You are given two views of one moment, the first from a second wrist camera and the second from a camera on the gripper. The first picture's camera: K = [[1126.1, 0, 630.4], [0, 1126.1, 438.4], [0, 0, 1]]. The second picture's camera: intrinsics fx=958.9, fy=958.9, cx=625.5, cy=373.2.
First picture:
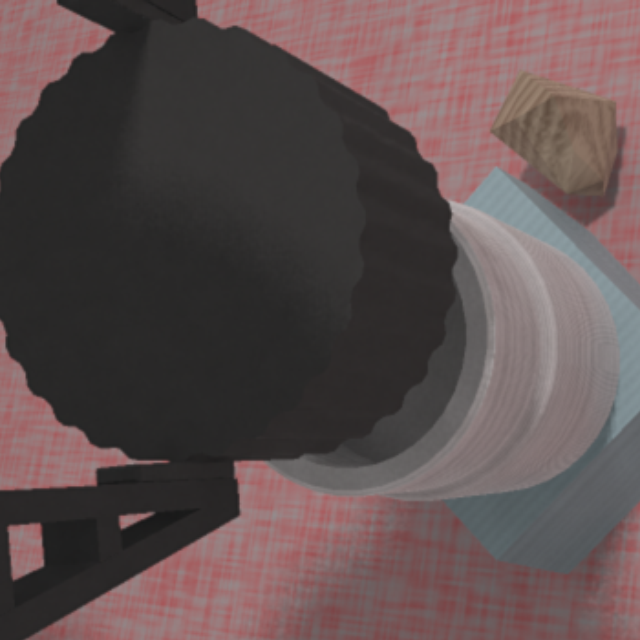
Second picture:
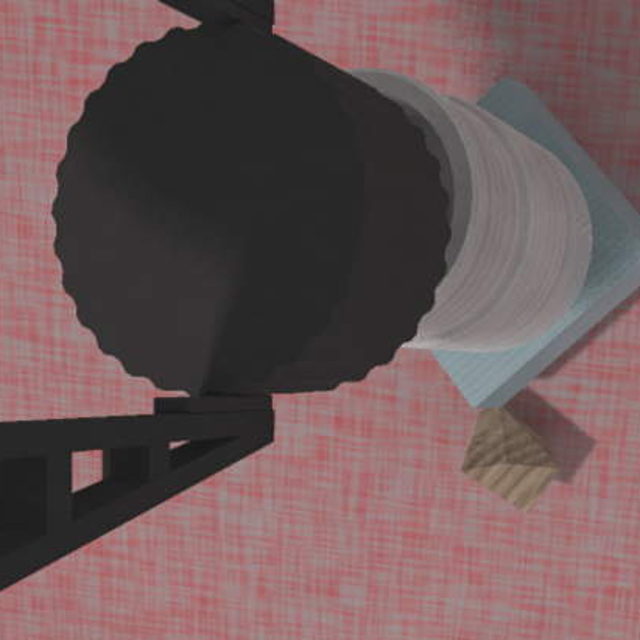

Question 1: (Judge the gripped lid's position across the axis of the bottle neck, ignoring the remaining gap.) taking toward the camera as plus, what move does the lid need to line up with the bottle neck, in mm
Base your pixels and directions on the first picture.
+2.7 mm

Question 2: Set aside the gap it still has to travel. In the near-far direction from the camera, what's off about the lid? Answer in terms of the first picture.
It's too far from the camera.

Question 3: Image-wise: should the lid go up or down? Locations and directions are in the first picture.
Down
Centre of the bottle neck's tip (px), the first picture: [345, 338]
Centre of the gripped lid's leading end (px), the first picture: [284, 270]
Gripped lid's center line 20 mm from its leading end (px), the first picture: [190, 247]
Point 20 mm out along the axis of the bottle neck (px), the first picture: [268, 325]
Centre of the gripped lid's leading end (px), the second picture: [305, 233]
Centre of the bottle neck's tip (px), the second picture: [354, 200]
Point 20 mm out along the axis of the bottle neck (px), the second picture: [285, 178]
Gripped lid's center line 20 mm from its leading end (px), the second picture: [223, 214]
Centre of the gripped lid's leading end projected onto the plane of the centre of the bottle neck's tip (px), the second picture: [355, 245]
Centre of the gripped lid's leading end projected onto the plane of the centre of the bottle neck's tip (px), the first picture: [340, 284]
